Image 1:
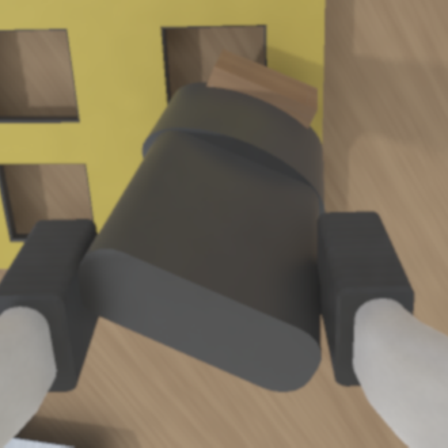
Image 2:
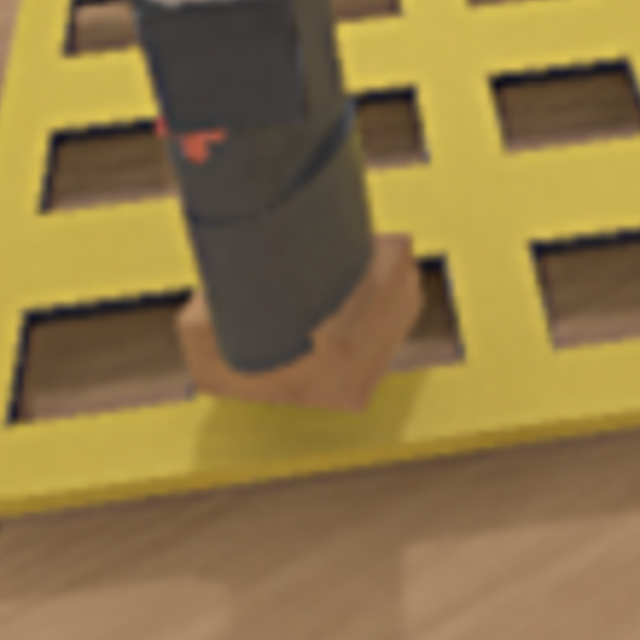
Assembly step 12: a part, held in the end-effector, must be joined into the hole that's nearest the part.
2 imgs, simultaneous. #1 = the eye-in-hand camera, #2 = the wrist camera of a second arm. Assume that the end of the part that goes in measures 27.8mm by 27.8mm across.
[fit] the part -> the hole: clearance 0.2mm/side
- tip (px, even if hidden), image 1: x=252, y=107
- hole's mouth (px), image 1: x=215, y=75
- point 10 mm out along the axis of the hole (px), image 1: x=212, y=88
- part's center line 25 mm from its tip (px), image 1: x=239, y=154
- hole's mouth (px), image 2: x=368, y=316
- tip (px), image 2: x=314, y=353
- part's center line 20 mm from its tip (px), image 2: x=290, y=246
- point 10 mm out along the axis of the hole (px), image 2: x=360, y=269
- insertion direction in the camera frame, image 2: [0.06, 0.72, 0.70]
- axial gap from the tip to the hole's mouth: 2.6 mm
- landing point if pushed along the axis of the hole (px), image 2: x=316, y=365
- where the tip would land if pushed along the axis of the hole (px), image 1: x=252, y=104

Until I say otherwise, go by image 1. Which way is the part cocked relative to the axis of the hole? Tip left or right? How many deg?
5° right

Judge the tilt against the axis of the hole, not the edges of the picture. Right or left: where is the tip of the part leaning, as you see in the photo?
right

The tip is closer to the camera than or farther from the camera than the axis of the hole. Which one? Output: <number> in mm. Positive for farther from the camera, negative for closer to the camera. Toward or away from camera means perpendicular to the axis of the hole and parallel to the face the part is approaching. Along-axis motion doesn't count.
7.1

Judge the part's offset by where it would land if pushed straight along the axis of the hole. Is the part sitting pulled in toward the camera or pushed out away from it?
Pushed out away from the camera, 7.1 mm.

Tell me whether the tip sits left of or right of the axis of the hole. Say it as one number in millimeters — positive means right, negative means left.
11.8

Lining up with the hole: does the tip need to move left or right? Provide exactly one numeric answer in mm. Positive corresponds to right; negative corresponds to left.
-11.8

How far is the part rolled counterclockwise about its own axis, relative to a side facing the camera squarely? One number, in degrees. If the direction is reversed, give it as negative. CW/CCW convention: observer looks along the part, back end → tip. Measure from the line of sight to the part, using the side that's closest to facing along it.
-8

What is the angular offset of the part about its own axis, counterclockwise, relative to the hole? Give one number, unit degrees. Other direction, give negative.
-23

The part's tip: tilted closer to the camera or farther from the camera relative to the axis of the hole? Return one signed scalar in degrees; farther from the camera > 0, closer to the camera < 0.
-2

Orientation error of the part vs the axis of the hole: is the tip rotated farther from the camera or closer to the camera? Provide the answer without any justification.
closer

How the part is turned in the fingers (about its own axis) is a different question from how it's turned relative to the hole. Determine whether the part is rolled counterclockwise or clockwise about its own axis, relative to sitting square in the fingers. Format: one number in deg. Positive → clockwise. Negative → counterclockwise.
23

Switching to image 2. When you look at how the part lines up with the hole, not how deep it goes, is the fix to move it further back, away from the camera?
Yes

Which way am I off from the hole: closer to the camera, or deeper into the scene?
Closer to the camera.

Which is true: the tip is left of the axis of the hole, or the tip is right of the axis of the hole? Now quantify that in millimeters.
9.7 mm left
